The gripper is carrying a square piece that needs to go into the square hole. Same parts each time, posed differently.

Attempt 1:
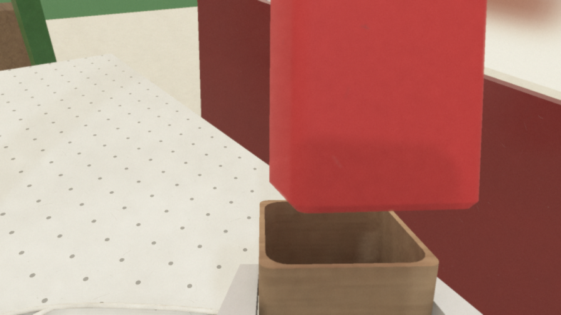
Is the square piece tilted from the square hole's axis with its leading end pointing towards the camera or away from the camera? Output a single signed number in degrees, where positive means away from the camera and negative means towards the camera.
-10
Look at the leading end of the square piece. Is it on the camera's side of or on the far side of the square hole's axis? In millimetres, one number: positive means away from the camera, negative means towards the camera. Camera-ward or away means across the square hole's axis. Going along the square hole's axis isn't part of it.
-17.0
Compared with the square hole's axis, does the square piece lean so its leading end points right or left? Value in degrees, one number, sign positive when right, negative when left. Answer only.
3
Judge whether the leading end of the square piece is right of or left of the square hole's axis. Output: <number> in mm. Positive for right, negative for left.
4.4
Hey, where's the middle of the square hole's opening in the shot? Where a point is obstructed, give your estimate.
(334, 226)

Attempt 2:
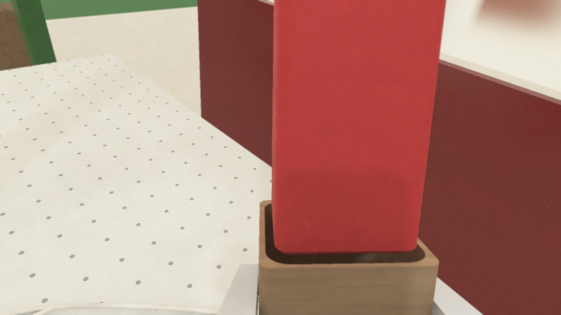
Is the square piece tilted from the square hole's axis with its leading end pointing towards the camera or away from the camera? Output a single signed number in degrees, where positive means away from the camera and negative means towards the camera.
0
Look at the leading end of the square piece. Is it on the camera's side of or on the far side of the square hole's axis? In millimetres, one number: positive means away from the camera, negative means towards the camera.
0.0
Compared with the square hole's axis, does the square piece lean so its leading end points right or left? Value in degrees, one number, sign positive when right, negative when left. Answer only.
0
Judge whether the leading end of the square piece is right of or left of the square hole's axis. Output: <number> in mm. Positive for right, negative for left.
0.0
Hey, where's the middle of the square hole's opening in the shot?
(334, 226)

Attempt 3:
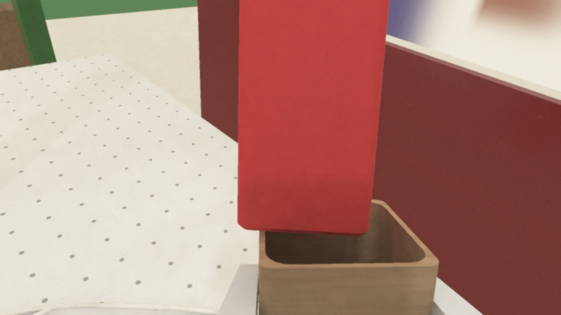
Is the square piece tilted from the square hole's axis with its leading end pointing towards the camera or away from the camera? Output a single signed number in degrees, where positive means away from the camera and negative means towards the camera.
-3
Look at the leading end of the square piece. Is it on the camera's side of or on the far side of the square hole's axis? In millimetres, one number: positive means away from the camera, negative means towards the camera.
5.9
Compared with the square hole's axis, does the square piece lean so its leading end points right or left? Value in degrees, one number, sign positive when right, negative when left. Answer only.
-1
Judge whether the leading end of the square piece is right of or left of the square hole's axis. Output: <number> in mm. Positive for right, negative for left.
-8.3
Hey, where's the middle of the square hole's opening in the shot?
(334, 226)

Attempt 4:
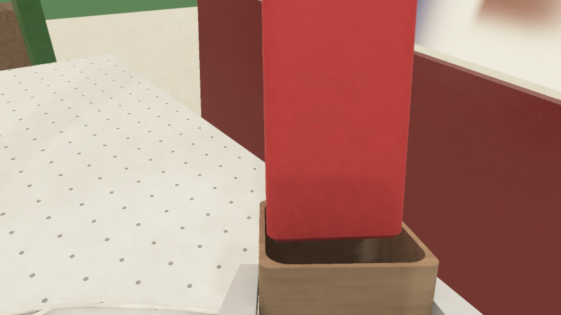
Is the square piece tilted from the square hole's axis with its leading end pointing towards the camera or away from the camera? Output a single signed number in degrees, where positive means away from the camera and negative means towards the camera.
-1
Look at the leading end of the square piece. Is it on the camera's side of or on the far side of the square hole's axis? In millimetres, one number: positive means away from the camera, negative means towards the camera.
4.2
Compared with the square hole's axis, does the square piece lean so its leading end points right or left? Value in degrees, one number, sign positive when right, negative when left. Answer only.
2
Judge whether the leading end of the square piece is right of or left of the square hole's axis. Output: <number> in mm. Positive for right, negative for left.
-2.4
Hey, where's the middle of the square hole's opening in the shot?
(334, 226)

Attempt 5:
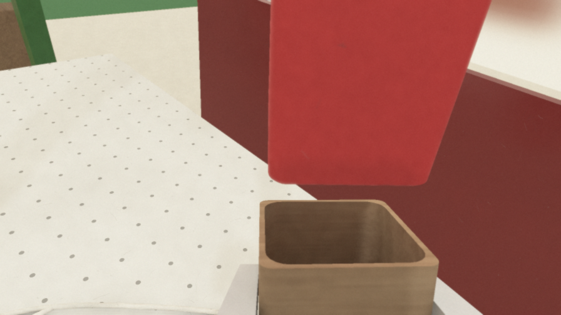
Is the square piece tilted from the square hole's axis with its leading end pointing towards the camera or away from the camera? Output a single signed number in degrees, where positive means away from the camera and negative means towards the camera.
21
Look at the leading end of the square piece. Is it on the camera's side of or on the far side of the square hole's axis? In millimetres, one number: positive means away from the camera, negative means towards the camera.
-4.7
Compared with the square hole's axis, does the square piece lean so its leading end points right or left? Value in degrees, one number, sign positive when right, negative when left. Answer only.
-5
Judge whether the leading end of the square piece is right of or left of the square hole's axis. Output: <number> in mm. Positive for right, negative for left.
-0.4
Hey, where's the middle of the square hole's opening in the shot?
(334, 226)

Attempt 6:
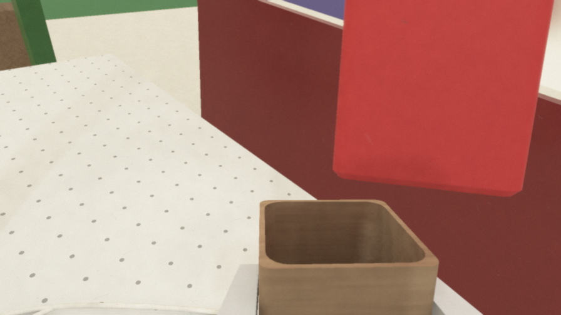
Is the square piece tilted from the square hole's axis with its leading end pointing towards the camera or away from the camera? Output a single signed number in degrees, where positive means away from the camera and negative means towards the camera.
-4
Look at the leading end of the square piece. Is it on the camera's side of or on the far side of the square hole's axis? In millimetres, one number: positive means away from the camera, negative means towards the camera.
-6.7
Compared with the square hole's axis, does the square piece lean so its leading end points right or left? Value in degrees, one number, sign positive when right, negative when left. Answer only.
-1
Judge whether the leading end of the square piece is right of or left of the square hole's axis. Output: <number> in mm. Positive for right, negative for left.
16.5
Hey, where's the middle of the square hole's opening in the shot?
(334, 226)
